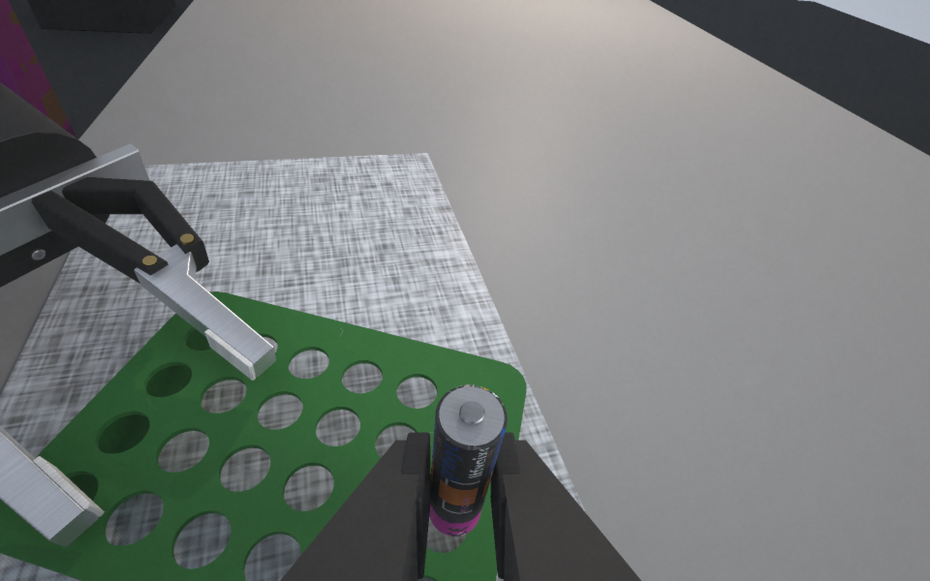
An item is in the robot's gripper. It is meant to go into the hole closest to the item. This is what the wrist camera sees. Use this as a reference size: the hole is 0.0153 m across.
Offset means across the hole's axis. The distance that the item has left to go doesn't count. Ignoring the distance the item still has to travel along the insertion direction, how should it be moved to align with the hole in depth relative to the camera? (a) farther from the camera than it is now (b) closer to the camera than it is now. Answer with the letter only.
a

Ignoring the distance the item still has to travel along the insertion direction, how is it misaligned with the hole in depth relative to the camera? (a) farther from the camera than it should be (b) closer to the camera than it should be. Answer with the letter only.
b

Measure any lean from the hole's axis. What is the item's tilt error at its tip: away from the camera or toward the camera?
The tip is off by 2° away from the camera.

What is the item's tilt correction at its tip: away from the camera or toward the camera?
The tip needs 2° toward the camera.

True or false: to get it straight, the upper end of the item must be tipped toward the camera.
False

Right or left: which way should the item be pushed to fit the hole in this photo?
It should be pushed to the left.
